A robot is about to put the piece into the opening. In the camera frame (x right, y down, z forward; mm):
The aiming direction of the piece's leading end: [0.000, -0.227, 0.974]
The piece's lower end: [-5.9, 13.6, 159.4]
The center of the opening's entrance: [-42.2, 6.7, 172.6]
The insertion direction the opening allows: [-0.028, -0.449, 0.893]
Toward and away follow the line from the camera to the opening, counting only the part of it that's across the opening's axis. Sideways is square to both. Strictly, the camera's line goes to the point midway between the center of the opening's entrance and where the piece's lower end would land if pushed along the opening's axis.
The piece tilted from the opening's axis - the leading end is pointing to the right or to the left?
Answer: Right
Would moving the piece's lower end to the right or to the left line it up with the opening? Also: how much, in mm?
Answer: Left, 35 mm
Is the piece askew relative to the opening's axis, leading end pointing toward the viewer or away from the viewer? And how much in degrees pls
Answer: Away, 12.9°
